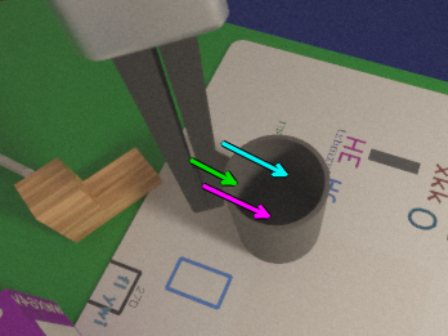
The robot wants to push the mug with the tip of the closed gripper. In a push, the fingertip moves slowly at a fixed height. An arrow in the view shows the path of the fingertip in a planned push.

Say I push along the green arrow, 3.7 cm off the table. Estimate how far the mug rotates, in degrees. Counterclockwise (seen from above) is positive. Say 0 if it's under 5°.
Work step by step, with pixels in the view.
The push goes from (191, 160) to (234, 182).
In the view, it goes mostly right.
The center of mass is at (271, 204).
The push's line passes through the center of mass.
Pushing right, through the center of mass, slides it with almost no turn.
Answer: 0
